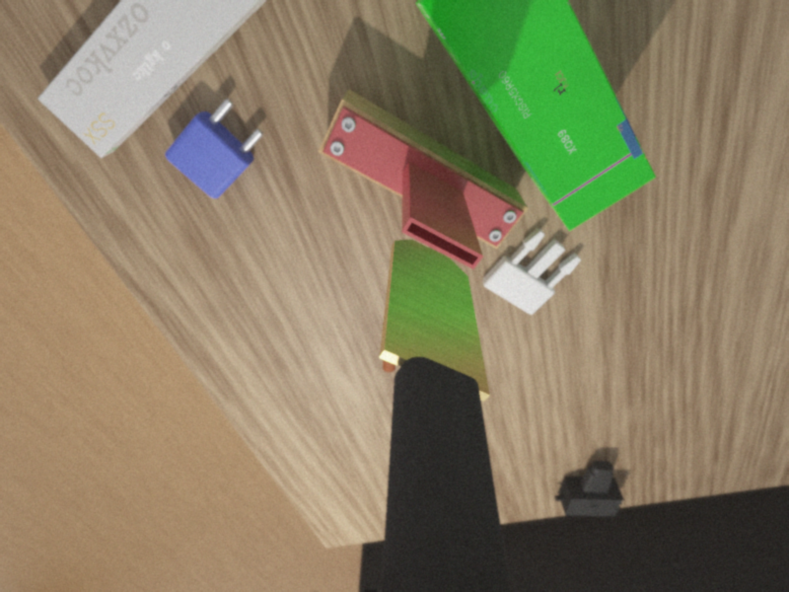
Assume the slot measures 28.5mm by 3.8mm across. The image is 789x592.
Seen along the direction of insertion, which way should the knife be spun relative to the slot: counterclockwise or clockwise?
It should be spun clockwise.

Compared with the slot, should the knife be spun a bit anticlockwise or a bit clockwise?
clockwise

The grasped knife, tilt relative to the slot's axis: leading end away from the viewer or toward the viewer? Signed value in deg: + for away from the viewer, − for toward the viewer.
0

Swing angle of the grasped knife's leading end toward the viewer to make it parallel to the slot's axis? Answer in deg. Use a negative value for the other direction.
0

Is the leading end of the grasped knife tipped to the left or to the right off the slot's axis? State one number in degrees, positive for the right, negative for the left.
1

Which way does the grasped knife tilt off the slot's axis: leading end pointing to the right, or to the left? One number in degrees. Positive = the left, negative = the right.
-1

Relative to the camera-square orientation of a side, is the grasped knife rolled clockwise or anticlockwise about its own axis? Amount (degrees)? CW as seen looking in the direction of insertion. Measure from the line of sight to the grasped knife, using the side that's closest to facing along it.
Clockwise, 33 degrees

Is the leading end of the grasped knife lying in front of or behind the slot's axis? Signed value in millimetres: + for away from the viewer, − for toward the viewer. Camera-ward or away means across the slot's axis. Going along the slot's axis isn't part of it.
-4.5

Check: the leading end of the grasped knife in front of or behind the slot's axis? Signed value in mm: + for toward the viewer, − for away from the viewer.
4.5

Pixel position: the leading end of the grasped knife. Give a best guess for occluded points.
x=429, y=249

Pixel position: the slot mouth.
x=443, y=244

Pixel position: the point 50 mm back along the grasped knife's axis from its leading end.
x=434, y=347

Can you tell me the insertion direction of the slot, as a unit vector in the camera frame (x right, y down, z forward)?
[0.02, -0.56, 0.83]

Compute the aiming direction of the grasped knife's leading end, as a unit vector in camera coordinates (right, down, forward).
[0.04, -0.56, 0.83]

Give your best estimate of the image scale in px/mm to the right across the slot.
2.8

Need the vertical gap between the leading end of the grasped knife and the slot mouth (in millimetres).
11.2 mm

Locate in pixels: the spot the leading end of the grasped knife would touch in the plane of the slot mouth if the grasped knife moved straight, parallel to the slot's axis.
x=428, y=235

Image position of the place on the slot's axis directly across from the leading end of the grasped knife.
x=445, y=259

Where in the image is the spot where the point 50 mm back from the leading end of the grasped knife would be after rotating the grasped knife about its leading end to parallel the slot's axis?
x=439, y=347
